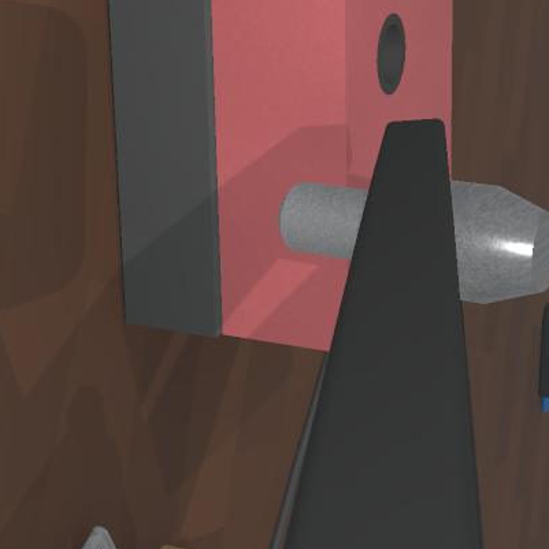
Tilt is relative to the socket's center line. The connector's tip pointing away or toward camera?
away

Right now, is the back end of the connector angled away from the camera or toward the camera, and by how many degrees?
Toward the camera, 9 degrees

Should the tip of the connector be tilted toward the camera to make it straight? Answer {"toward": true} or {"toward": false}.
{"toward": true}

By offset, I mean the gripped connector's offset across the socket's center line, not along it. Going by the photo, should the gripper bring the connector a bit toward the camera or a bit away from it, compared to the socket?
A bit away from the camera, 36.7 mm.

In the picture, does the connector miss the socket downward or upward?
It misses downward in the picture.
